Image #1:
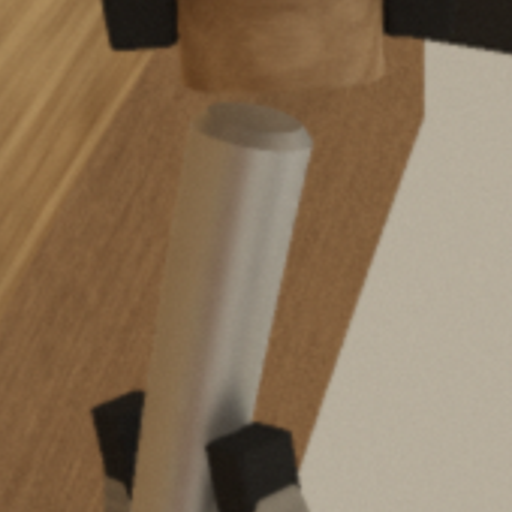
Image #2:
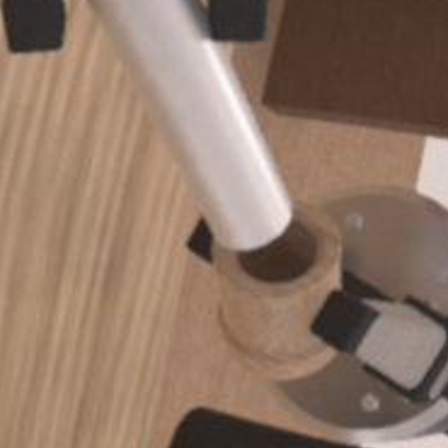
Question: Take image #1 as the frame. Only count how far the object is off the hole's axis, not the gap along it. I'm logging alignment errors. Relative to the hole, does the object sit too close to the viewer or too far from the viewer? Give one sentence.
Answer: It sits too far from the viewer.
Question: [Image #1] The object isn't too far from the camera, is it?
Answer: Yes, it is.
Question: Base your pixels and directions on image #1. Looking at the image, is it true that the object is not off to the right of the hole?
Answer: Yes
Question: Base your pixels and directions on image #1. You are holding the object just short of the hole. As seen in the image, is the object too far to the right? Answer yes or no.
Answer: No
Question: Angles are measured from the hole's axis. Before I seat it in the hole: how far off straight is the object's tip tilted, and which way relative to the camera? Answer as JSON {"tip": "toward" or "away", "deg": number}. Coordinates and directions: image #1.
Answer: {"tip": "toward", "deg": 7}
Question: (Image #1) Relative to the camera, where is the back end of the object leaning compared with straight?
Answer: Away from the camera
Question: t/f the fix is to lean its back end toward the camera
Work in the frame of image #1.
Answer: true
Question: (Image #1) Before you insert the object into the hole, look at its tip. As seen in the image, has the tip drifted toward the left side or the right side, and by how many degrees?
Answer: The right side, 14 degrees
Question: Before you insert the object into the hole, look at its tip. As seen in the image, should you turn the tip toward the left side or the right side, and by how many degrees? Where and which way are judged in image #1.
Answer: The left side, 14 degrees
